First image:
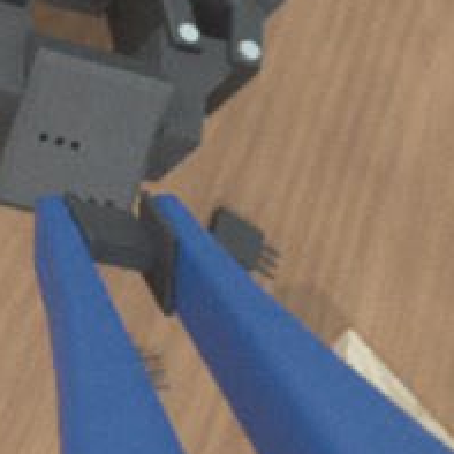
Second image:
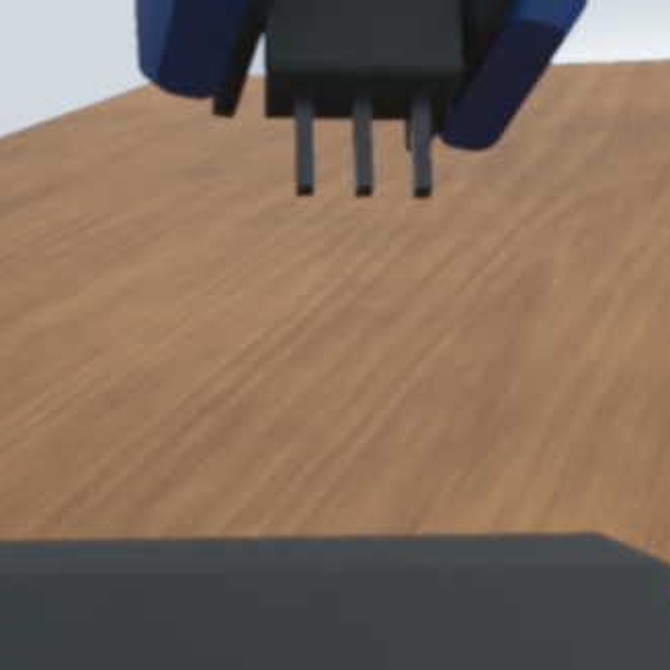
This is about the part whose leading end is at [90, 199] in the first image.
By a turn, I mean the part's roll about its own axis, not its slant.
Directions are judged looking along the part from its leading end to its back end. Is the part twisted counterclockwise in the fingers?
Yes
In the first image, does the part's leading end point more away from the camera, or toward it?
Away
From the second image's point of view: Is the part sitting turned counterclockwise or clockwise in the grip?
Counterclockwise
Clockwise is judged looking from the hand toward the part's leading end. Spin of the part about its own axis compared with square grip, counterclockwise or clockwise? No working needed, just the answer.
Clockwise
